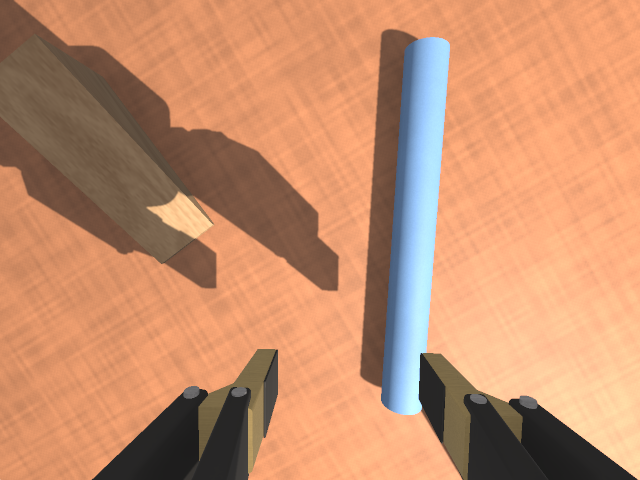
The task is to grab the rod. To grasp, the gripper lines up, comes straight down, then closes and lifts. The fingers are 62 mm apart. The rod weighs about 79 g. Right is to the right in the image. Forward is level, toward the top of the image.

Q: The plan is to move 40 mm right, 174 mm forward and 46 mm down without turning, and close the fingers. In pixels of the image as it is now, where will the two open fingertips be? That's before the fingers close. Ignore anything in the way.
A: (361, 25) and (475, 25)

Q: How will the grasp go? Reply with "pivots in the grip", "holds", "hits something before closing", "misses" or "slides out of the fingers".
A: misses

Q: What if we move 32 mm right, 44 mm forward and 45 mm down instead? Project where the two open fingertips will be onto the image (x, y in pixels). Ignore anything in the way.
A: (345, 260) and (453, 262)

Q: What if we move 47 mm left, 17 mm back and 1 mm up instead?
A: (174, 408) and (312, 412)
